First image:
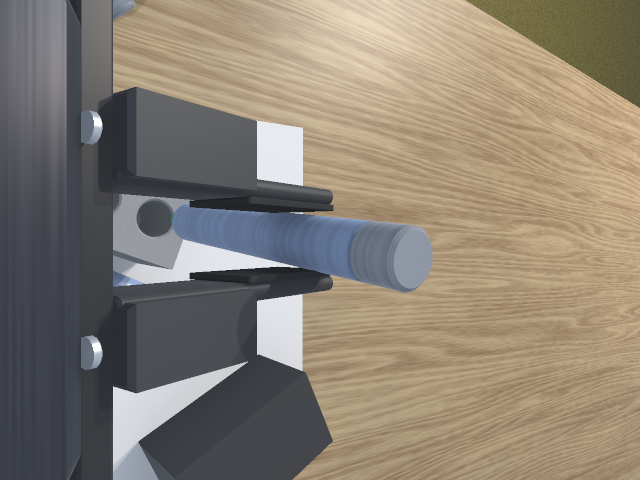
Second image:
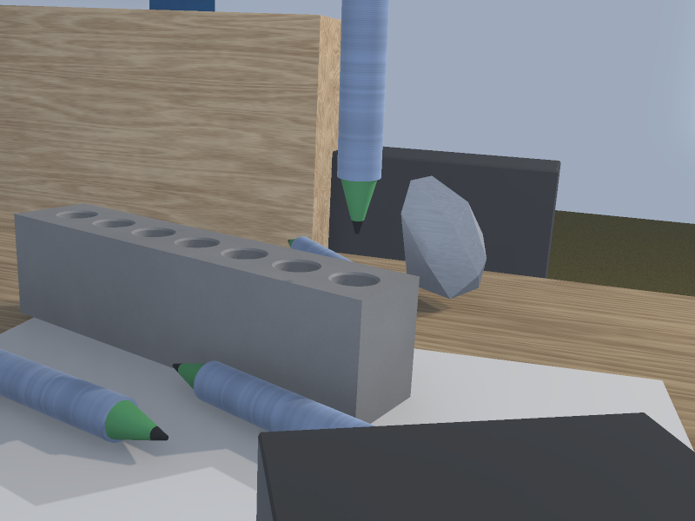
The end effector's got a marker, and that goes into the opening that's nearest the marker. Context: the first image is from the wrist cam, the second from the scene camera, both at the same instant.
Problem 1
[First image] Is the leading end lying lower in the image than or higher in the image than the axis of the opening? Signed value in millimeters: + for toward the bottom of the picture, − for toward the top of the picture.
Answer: 0
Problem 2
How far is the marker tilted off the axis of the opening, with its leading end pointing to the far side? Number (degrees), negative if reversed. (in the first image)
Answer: 0
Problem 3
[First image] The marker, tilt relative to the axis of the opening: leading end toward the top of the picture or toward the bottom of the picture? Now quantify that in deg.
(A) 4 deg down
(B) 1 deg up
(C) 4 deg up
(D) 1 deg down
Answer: C
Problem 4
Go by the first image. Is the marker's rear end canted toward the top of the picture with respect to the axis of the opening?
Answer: no
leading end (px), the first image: (170, 218)
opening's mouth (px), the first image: (155, 218)
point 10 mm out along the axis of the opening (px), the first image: (164, 218)
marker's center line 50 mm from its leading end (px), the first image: (230, 228)
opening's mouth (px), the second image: (354, 278)
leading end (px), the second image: (357, 233)
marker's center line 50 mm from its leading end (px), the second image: (362, 78)
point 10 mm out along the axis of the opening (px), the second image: (355, 249)
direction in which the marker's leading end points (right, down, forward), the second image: [-0.03, 0.95, 0.32]
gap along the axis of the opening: 16 mm
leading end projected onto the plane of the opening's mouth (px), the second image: (354, 278)
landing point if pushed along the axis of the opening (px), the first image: (155, 218)
